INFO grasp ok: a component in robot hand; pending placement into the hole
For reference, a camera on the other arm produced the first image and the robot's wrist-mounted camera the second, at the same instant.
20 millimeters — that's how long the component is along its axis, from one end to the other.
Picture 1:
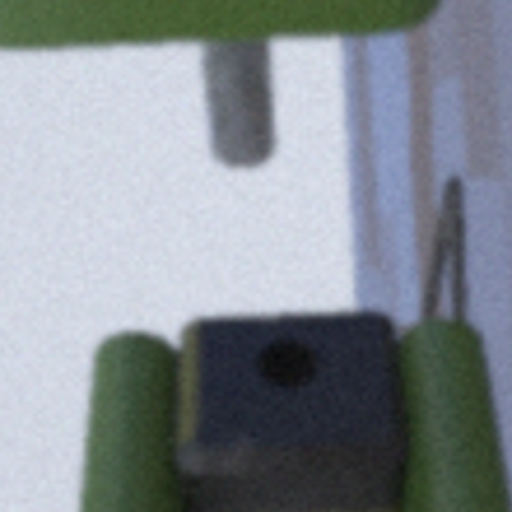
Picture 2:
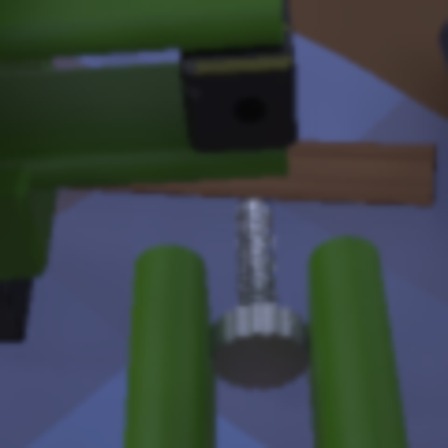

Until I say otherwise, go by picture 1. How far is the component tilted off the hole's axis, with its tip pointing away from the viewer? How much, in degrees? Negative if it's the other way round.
0
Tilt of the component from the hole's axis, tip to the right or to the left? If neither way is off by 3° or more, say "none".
none
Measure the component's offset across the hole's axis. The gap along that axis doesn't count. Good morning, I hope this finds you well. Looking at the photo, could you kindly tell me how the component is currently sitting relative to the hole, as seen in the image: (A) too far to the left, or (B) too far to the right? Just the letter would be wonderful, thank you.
A
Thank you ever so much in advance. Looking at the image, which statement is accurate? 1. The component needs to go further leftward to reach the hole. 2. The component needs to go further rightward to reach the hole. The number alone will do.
2
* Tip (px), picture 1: [243, 150]
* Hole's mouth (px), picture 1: [288, 363]
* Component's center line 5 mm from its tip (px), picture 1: [238, 81]
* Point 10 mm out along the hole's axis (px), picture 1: [284, 260]
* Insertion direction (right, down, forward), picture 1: [0.03, 0.76, 0.65]
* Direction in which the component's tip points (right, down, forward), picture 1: [0.04, 0.77, 0.64]
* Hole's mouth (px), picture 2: [250, 110]
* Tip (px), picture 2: [253, 211]
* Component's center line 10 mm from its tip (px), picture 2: [257, 282]
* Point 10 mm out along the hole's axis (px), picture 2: [252, 166]
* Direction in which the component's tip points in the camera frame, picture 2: [-0.01, -0.63, 0.78]
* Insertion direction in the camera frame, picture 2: [-0.01, -0.64, 0.77]
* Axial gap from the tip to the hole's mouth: 19 mm
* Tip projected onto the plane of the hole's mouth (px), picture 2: [249, 97]
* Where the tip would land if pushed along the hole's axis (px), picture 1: [257, 364]
